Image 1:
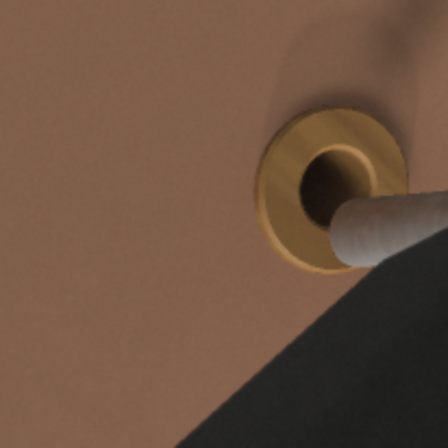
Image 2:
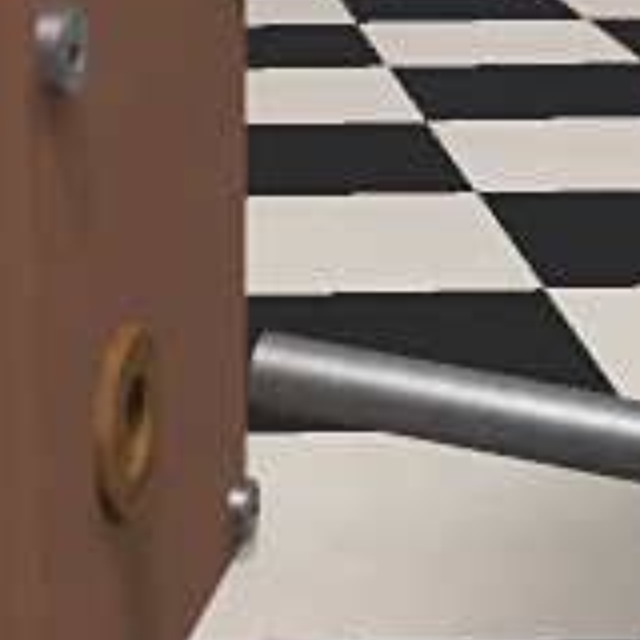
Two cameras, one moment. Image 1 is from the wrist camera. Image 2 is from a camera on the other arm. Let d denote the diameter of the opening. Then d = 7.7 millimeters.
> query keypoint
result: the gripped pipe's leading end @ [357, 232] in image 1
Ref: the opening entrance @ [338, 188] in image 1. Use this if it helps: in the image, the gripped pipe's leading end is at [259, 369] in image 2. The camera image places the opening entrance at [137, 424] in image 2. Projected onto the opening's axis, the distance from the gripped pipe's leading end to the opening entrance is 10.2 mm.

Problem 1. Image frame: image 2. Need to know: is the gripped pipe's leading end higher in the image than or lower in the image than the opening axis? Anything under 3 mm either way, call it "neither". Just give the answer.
higher
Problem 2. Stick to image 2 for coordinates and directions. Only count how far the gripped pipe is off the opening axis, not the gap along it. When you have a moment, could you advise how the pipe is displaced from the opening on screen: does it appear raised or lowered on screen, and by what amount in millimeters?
Raised, 5.2 mm
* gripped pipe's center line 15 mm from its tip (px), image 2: [444, 404]
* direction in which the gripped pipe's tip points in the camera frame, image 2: [-0.94, -0.17, 0.30]
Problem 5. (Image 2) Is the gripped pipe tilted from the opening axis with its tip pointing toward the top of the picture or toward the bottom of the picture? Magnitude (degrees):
6° up
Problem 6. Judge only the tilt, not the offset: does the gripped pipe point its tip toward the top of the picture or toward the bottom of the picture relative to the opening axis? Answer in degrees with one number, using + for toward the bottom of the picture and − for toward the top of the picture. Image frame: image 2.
-6
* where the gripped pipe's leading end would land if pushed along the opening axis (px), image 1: [303, 233]
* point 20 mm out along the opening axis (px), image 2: [380, 444]
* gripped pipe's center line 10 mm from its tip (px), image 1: [427, 227]
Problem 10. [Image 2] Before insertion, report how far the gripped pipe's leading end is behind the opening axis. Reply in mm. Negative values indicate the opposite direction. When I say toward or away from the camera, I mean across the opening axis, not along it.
-1.8
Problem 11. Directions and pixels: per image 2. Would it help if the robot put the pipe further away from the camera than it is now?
Yes
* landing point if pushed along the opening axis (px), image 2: [136, 359]
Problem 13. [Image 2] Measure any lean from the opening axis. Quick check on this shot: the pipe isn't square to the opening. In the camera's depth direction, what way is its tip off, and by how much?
Away from the camera, 2°
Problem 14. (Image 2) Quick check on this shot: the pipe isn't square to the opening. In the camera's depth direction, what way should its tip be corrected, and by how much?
Toward the camera, 2°
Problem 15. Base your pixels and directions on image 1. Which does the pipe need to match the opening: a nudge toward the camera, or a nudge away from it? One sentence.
It needs a nudge away from the camera.
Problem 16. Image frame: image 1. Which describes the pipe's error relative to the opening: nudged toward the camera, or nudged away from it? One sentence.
It's nudged toward the camera.
